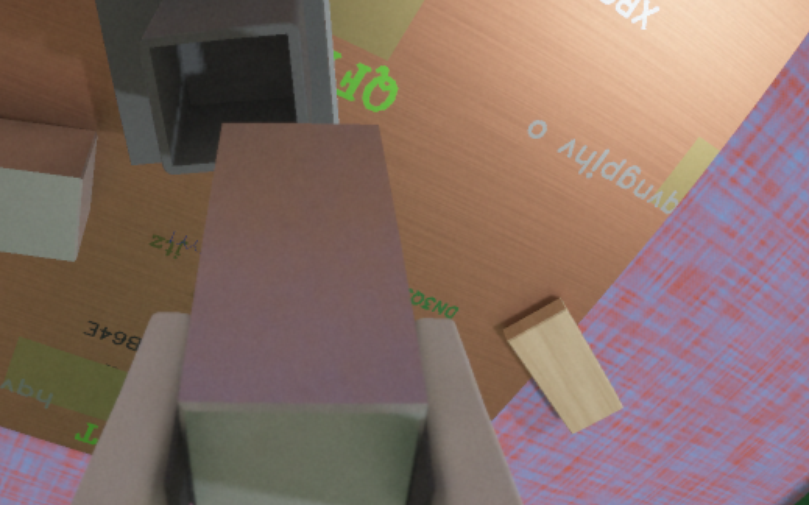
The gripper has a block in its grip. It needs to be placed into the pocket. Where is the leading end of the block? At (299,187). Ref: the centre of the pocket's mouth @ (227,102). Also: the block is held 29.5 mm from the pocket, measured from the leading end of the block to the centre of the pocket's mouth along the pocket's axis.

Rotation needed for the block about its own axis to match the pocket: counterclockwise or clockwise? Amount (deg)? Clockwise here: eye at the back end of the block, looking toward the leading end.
6 degrees counterclockwise
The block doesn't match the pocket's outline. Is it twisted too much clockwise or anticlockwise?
clockwise
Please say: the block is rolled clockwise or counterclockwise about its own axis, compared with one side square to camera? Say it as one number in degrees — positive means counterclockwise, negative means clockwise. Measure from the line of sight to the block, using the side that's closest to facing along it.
-1
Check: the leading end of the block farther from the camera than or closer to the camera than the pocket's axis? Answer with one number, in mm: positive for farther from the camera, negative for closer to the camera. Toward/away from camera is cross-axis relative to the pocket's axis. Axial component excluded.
3
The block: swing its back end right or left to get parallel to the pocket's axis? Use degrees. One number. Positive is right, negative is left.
-1
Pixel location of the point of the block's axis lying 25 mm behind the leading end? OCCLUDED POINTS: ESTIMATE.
(300,259)
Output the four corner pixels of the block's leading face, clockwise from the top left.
(226,124), (374,126), (365,245), (231,244)
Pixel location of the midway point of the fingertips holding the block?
(302,359)
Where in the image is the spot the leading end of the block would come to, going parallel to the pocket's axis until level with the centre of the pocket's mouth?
(301,124)
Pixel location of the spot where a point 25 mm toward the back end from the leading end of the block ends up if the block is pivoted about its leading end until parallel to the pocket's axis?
(297,259)
